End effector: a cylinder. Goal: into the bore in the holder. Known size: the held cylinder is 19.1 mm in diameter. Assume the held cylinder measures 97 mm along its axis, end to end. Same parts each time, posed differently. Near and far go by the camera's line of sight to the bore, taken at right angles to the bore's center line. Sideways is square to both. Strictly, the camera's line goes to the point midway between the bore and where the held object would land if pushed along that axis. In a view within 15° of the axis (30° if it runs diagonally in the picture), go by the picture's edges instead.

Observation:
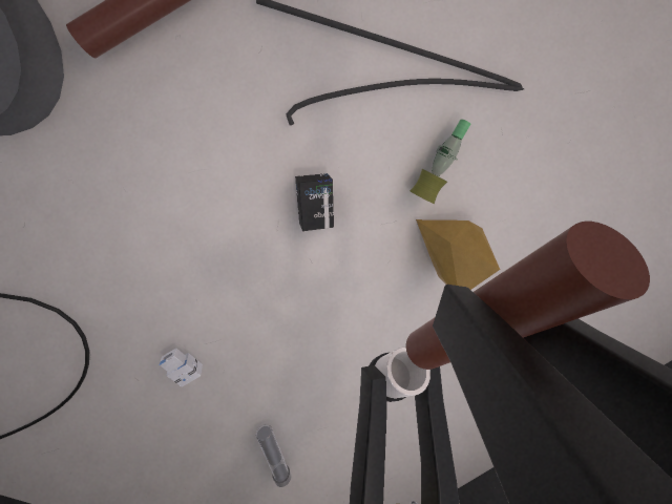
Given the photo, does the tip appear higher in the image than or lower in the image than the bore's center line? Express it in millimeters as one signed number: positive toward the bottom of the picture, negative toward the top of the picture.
-7

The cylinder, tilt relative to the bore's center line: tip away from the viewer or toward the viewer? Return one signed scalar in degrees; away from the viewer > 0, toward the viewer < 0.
2.4
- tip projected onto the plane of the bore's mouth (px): [404, 357]
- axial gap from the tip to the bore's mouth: 25 mm

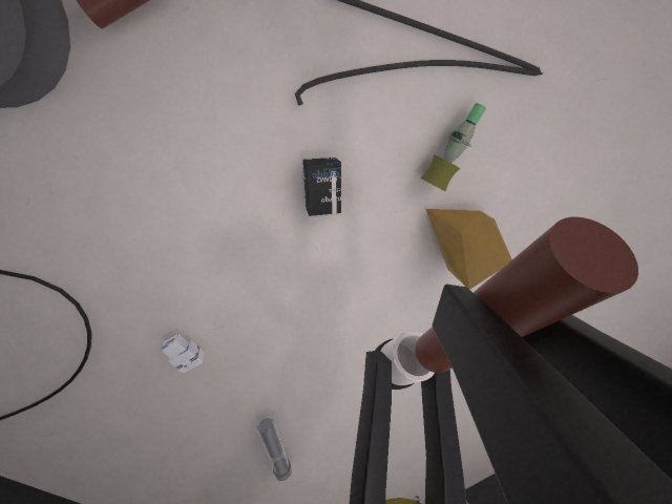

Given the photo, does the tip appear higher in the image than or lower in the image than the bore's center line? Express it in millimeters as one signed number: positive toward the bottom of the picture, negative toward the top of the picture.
2

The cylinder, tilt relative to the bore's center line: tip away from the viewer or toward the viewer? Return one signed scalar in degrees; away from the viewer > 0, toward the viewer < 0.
5.5

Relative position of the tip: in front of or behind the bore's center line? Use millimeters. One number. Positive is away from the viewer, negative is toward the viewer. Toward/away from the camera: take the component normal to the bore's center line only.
3
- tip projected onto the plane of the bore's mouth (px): [422, 356]
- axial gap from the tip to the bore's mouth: 13 mm

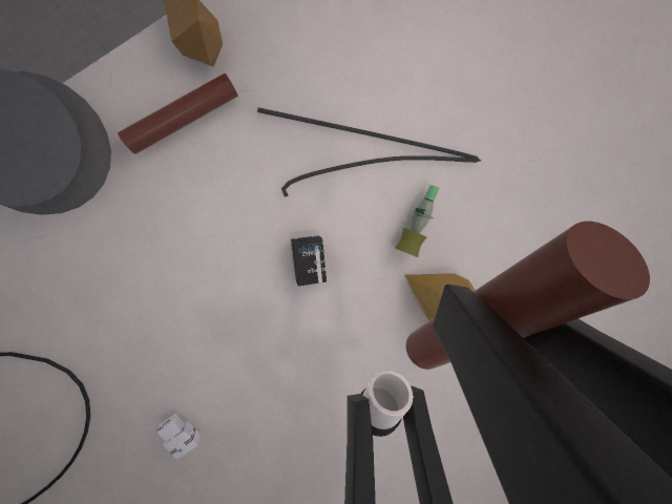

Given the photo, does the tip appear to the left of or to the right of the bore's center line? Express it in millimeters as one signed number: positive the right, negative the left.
7

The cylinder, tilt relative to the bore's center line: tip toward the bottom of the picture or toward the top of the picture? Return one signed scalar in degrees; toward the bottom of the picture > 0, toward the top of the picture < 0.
-16.5

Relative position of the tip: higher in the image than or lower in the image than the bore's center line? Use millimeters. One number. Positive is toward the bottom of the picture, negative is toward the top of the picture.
-6
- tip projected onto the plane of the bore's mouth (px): [401, 382]
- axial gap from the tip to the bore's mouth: 39 mm

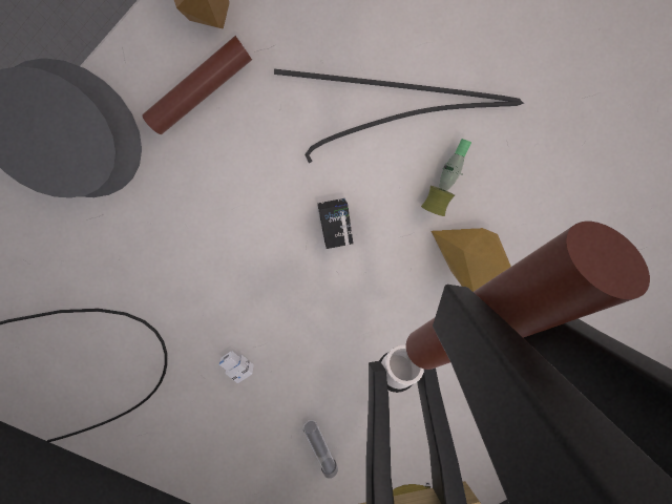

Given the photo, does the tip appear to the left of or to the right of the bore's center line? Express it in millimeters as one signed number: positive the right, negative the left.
-5

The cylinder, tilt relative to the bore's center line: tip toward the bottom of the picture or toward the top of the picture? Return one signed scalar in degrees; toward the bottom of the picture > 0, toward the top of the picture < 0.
-0.8

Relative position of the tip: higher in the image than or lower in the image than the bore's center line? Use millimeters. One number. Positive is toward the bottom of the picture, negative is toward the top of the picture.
3
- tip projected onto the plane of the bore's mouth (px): [398, 369]
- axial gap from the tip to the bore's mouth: 60 mm

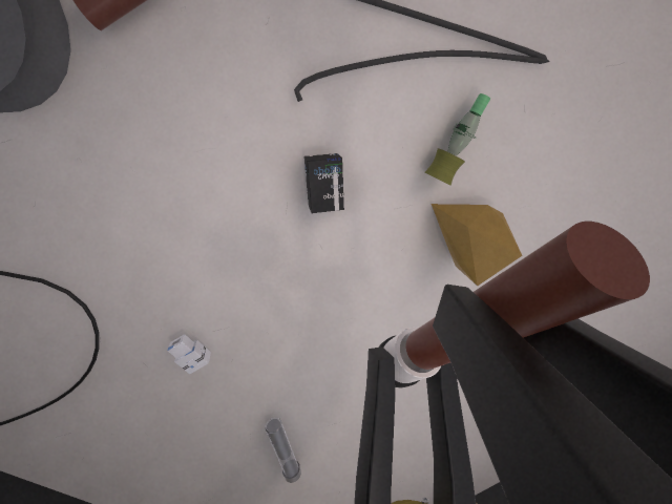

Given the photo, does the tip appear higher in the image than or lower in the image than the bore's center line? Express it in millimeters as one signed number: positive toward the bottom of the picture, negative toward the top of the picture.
0

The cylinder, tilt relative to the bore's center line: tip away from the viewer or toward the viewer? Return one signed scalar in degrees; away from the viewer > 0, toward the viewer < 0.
0.0

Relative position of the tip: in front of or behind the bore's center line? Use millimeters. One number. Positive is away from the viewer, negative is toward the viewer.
0
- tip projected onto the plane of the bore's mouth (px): [419, 351]
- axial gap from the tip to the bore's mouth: 6 mm

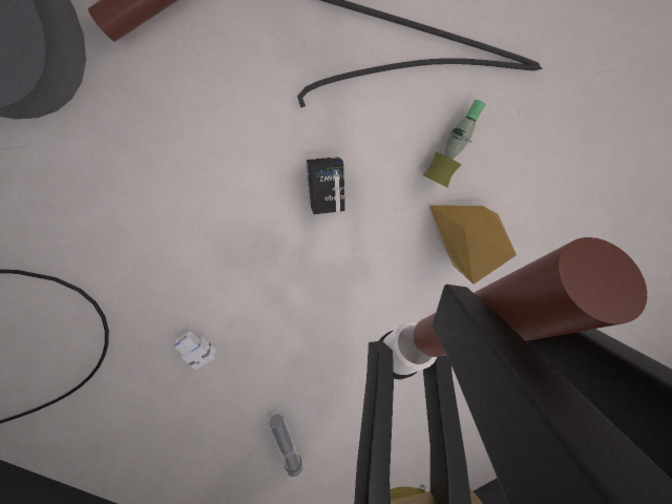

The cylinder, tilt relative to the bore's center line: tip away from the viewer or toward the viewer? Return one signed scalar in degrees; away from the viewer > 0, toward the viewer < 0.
6.9

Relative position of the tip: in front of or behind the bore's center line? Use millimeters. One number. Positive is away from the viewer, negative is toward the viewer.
2
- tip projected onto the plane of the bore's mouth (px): [419, 343]
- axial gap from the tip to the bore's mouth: 16 mm
